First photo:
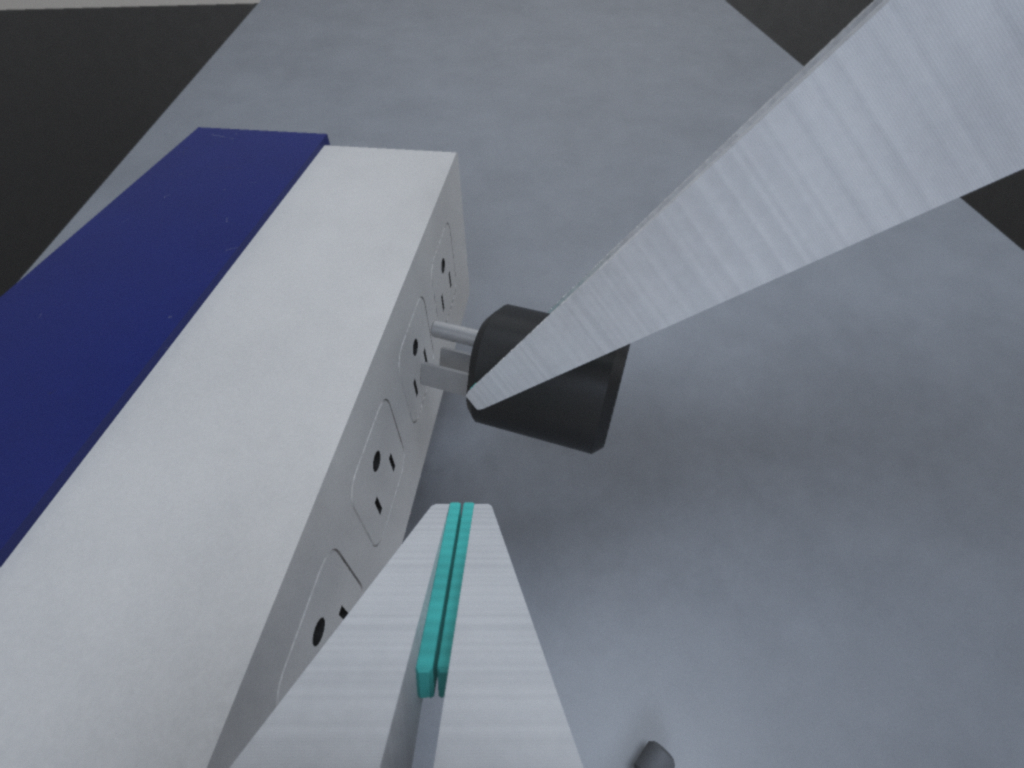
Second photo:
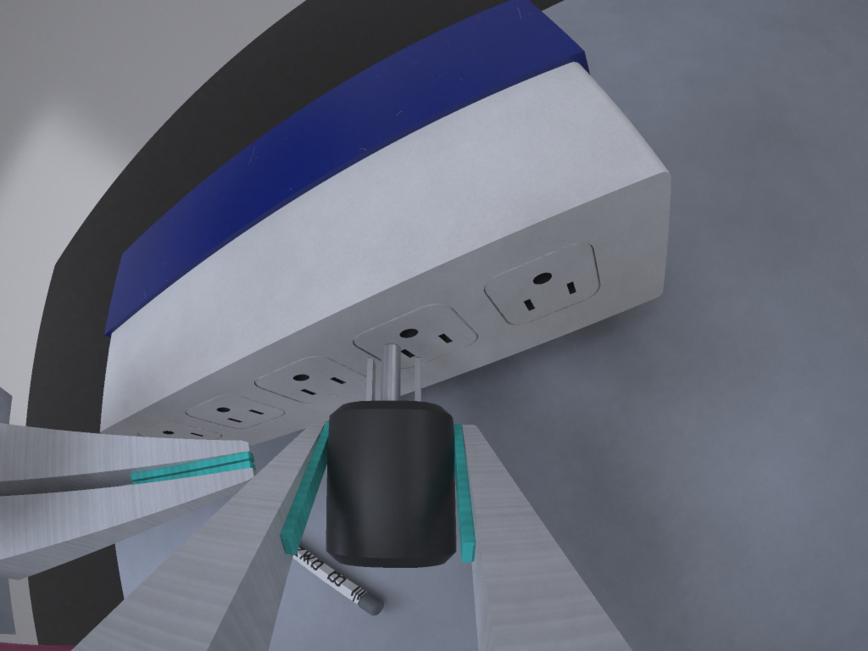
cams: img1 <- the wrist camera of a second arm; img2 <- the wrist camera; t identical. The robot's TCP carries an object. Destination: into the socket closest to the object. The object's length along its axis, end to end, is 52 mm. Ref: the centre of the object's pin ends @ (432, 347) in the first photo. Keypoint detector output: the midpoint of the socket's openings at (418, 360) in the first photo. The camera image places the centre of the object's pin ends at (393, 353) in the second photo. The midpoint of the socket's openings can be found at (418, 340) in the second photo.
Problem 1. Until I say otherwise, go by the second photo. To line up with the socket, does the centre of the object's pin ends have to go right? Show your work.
Tip at (393, 353), socket at (418, 340)
Gap along the axis ≈ 6.4 mm
Pushed straight in, it lands at (389, 332)
Its miss has a component of 27.0 px left
Scale that way ≈ 3.61 px/mm
Offset = 27.0 / 3.61 = 7.5 mm
Answer: yes
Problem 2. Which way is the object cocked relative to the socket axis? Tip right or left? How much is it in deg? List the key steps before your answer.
Tip at (393, 353)
50 mm back along its center line: (392, 550)
If it were straight, that would be at (431, 548)
The difference has a component of 39.6 px left
At about 4.29 px/mm, that's 39.6 / 4.29 = 9.2 mm
Its tail end leans asin(9.2 / 50) = 11° that way, so its tip points right
Answer: 11° right
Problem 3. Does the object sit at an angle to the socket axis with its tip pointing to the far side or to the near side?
near side
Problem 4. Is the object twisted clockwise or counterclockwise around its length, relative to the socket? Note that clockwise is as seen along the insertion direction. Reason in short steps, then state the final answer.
Across its tip, its midline runs from (366, 354) to (420, 353)
Matched to the socket, that would run from (370, 357) to (417, 349)
So it's rolled about 25° clockwise
Answer: clockwise
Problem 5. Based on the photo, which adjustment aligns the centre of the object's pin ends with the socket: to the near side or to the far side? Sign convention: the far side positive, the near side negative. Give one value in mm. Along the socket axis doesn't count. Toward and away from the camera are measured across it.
+7.9
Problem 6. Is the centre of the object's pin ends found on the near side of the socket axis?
yes
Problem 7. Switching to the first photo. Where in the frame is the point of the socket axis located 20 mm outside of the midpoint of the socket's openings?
(484, 366)
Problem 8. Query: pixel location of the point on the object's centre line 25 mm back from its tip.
(516, 368)
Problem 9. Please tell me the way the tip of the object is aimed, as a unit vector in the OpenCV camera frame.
[-0.95, -0.24, 0.21]
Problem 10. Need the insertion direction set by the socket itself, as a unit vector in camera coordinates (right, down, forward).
[-0.99, -0.09, 0.08]
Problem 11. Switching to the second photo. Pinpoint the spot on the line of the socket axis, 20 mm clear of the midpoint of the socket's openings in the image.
(432, 406)
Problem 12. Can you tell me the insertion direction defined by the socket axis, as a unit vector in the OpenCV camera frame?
[-0.20, -0.86, 0.47]
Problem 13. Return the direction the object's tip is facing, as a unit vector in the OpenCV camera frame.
[-0.02, -0.92, 0.40]
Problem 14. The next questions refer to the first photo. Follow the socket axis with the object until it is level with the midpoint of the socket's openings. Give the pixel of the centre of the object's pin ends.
(409, 345)
